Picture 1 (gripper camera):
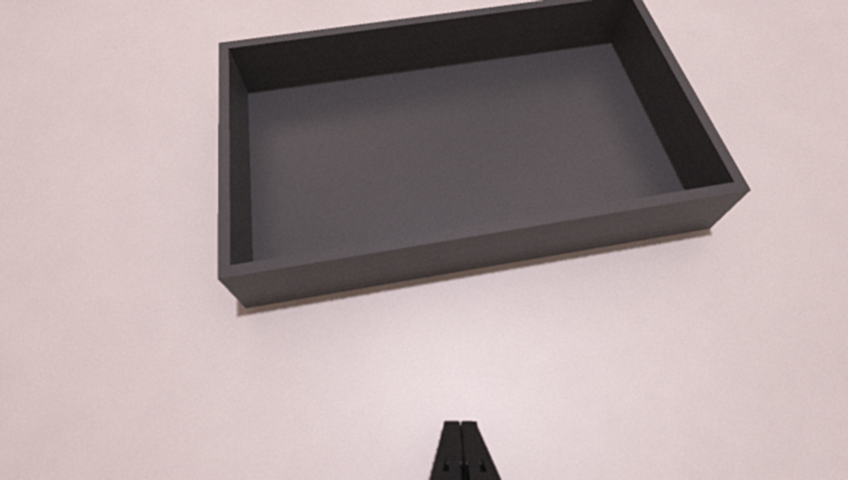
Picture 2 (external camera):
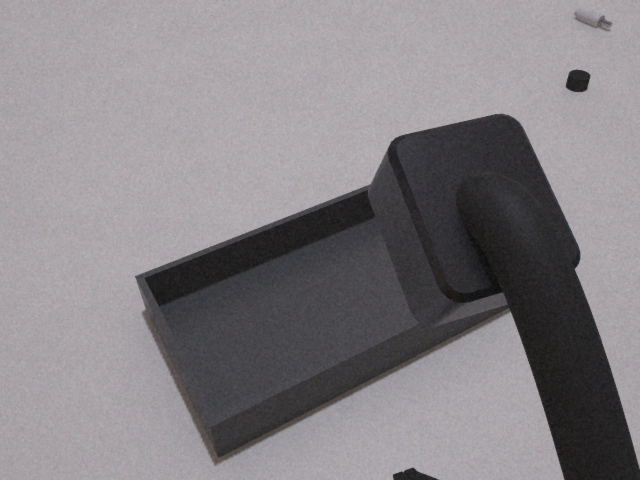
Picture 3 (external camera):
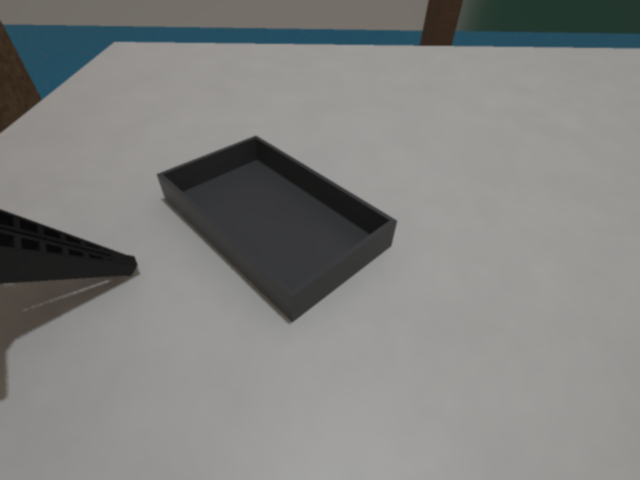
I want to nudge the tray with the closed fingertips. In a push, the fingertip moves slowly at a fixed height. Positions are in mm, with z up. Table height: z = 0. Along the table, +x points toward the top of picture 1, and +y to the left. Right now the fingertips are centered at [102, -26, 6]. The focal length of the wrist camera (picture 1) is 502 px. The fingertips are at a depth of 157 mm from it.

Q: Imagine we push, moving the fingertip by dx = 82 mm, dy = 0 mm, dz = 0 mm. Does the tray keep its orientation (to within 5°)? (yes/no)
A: yes
